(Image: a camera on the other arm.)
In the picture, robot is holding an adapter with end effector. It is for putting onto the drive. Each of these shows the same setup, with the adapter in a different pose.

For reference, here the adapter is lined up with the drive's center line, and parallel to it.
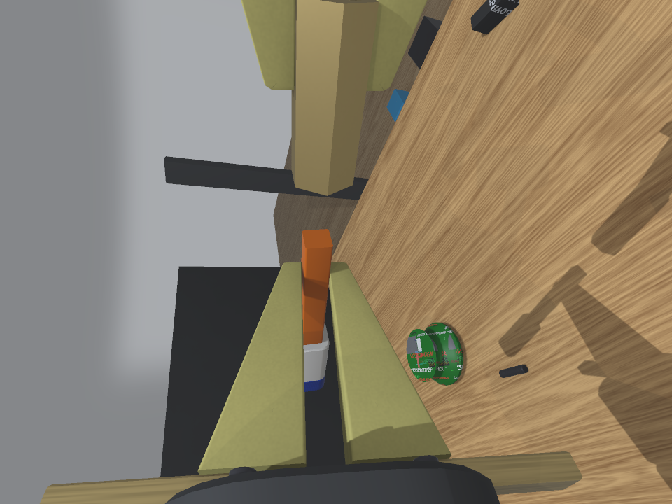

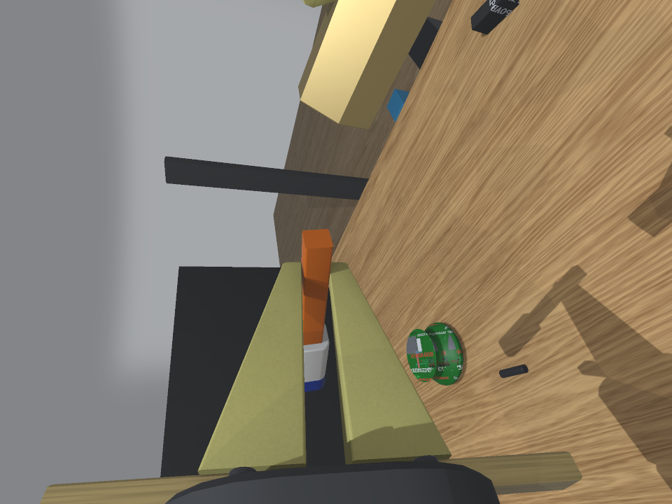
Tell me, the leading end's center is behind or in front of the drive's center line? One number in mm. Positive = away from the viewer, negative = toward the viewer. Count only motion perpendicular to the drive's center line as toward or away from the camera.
-8.5
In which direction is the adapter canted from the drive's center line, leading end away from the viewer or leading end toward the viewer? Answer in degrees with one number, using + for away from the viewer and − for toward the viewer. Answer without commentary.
-6
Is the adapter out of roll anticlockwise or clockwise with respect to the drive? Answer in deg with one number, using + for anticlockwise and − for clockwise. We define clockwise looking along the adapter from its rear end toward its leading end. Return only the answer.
-5

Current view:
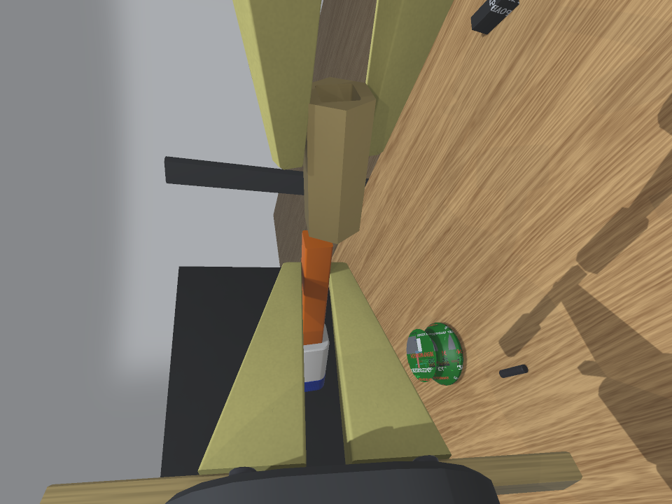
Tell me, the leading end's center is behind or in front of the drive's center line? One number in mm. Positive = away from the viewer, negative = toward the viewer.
1.9
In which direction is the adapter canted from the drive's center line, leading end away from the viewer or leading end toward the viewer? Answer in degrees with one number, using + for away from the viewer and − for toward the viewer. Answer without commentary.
4
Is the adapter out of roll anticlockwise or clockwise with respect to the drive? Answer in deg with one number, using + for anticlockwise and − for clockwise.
0

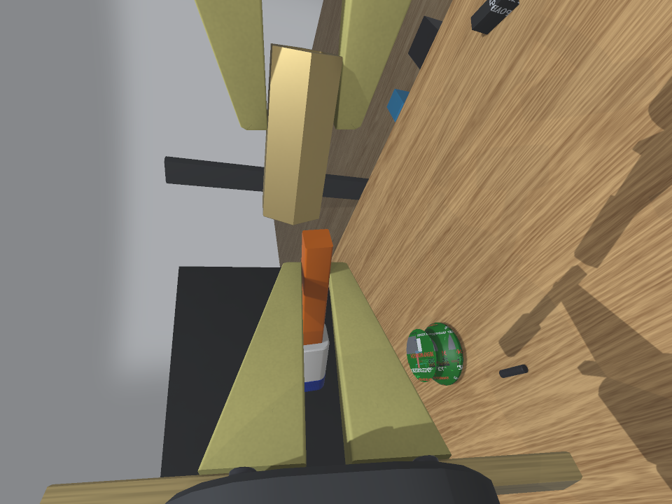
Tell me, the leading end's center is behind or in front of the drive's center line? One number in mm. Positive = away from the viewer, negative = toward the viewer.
-2.0
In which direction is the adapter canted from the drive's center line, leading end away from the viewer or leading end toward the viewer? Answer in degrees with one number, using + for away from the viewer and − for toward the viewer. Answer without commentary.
-11
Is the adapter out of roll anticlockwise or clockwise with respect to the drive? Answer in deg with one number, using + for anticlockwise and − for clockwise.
-1

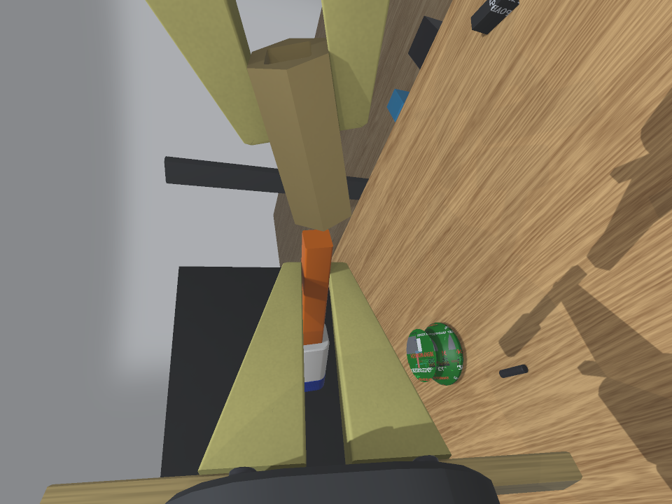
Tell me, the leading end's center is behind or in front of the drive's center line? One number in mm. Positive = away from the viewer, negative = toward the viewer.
-4.7
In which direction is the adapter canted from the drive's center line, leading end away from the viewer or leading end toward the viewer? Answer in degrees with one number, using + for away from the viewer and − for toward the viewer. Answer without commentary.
4
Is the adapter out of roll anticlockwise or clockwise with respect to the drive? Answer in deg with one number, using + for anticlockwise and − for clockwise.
-8

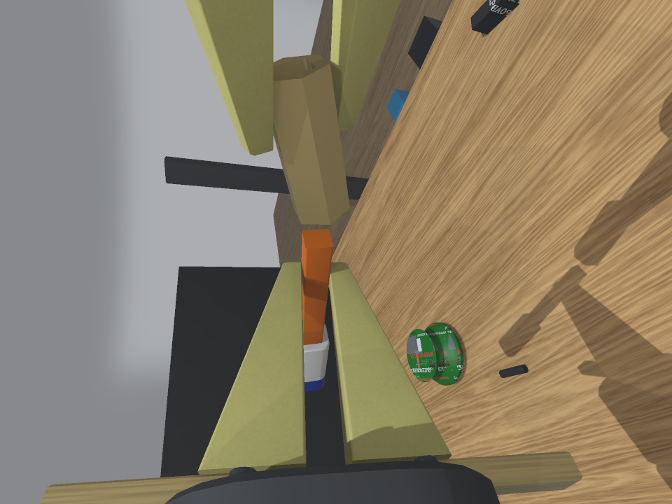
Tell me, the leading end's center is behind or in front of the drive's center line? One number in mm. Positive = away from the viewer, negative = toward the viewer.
4.2
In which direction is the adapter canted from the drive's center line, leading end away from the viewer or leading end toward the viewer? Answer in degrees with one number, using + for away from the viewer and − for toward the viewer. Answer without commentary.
2
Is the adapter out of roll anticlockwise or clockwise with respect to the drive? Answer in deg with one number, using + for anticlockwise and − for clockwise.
8

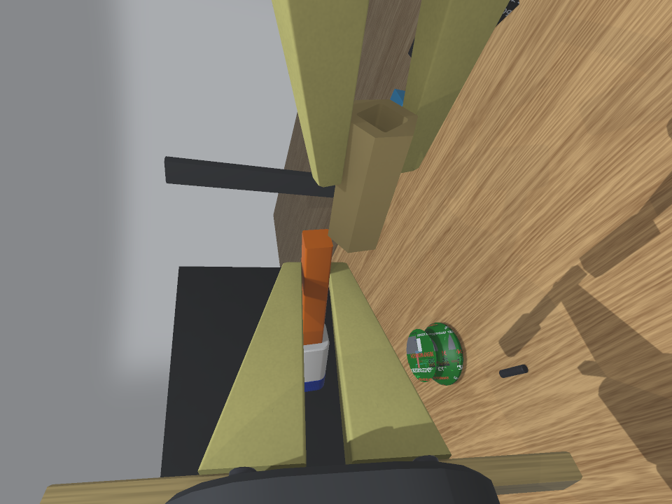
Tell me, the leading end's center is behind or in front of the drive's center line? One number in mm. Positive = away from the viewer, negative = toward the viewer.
3.7
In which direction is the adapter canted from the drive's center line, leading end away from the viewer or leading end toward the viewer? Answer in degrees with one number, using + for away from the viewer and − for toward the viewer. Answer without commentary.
8
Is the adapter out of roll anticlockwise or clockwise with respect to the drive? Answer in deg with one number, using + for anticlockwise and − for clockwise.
34

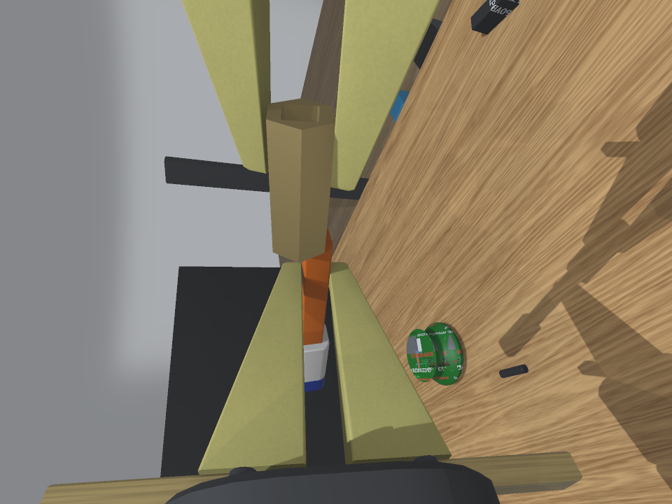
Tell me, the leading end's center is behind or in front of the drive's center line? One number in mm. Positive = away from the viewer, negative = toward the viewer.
-2.9
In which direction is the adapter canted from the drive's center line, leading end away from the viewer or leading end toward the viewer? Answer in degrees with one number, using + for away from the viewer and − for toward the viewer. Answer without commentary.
0
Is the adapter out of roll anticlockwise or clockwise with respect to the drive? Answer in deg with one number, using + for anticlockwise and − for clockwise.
-7
